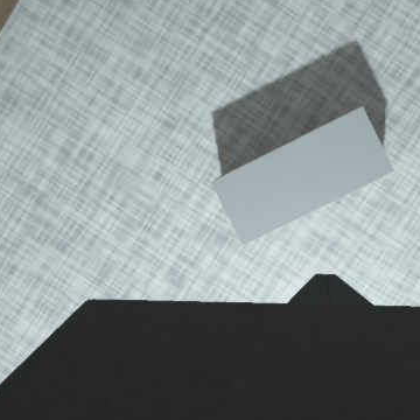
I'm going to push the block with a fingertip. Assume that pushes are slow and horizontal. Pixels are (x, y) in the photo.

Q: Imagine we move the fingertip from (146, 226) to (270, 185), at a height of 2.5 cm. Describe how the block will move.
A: It slides along with almost no turn.
